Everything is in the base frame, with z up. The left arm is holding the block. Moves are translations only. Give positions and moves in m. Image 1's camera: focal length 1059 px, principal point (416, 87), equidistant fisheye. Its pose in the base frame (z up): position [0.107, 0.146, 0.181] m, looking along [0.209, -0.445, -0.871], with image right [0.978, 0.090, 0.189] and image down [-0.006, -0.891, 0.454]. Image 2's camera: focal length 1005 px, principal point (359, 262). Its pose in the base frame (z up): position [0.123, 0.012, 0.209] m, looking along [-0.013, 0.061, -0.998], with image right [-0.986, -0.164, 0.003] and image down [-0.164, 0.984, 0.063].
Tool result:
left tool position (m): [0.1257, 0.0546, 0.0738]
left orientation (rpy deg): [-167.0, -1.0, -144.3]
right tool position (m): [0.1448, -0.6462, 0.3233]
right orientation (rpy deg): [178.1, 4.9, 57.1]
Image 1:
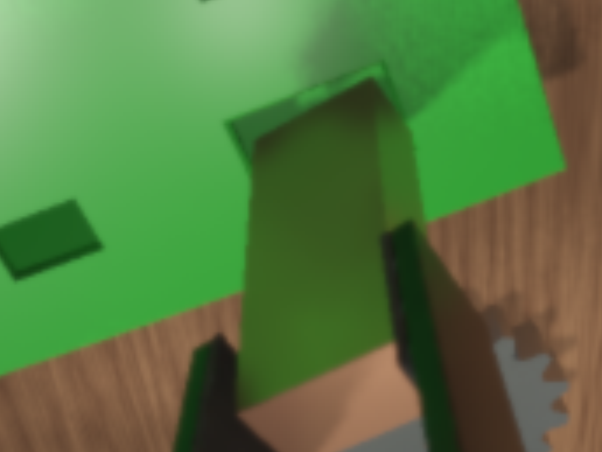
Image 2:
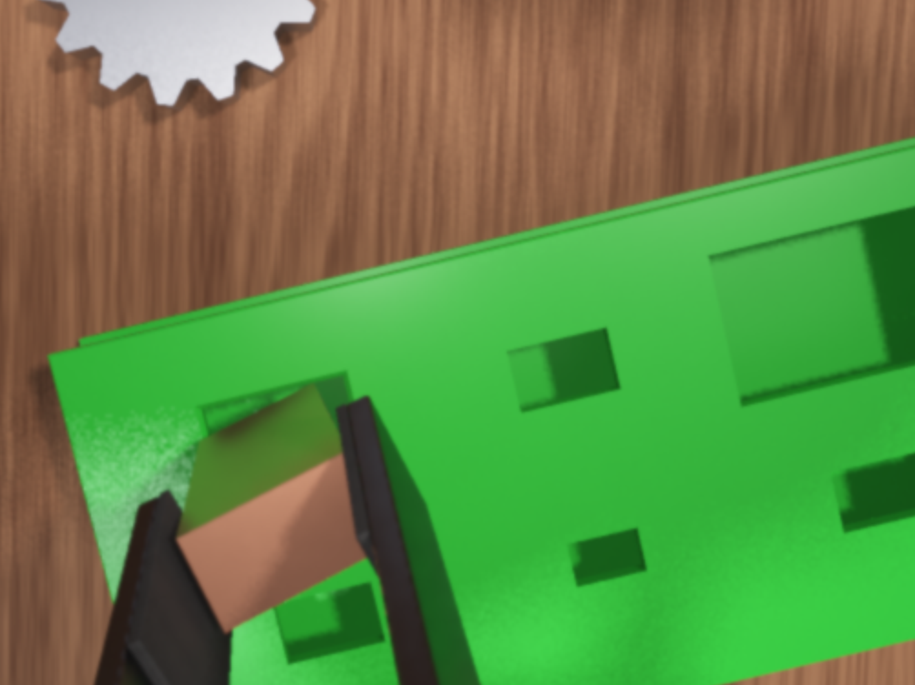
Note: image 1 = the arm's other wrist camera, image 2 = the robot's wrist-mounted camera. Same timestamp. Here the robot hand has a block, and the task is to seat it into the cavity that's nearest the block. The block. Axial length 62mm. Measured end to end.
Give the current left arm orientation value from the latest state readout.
[-167.0, -1.0, -144.3]
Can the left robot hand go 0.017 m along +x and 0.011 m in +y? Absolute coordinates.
[0.1427, 0.0656, 0.0738]
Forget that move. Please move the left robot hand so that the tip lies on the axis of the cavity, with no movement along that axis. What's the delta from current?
[-0.0016, -0.0010, 0.0000]
